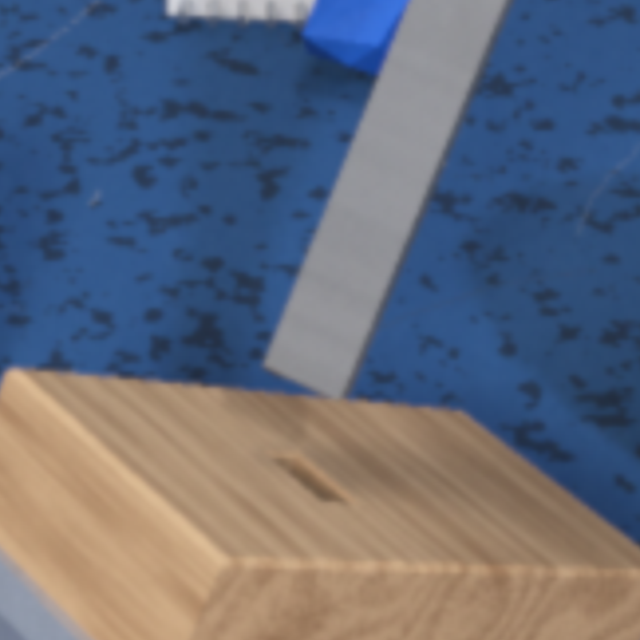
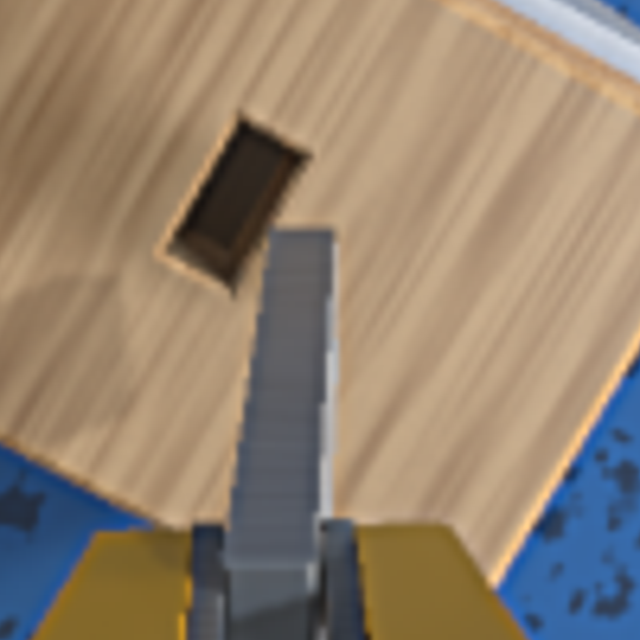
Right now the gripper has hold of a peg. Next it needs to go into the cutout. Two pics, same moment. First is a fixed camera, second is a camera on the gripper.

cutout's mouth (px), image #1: (310, 476)
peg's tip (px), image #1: (305, 382)
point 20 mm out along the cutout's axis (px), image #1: (382, 315)
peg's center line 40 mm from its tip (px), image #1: (449, 29)
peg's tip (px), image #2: (304, 298)
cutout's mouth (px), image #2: (233, 204)
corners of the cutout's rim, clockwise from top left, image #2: (238, 119), (305, 156), (228, 289), (162, 253)
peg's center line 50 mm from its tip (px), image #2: (279, 573)
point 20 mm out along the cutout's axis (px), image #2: (231, 269)
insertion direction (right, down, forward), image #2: [-0.02, -0.18, 0.98]
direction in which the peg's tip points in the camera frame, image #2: [0.02, -0.22, 0.98]
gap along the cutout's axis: 0.0107 m
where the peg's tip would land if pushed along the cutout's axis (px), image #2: (301, 262)
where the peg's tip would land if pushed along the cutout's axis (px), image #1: (267, 469)
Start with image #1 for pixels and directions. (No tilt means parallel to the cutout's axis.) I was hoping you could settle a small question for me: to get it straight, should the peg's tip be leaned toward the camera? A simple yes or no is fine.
No
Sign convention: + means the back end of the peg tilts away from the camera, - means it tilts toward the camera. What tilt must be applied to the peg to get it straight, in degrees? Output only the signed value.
-3
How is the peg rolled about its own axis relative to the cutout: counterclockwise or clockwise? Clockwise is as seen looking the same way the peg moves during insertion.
counterclockwise
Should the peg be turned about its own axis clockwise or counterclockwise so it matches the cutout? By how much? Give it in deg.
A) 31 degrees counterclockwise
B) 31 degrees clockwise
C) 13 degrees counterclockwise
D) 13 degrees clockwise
B
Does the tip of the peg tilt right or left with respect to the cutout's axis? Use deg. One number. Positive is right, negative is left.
+1
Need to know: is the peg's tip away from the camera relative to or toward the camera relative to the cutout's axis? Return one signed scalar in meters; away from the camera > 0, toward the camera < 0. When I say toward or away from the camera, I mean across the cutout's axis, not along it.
-0.0035
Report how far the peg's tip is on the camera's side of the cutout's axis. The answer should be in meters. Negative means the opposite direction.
+0.0035
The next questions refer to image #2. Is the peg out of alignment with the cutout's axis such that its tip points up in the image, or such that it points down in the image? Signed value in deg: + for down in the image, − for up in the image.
-2
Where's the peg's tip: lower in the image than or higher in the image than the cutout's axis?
lower
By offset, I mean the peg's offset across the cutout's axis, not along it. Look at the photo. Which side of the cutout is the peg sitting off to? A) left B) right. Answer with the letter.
B
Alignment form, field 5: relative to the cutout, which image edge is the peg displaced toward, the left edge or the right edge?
Right edge
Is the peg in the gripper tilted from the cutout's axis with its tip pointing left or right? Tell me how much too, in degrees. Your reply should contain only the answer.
right, 2 degrees
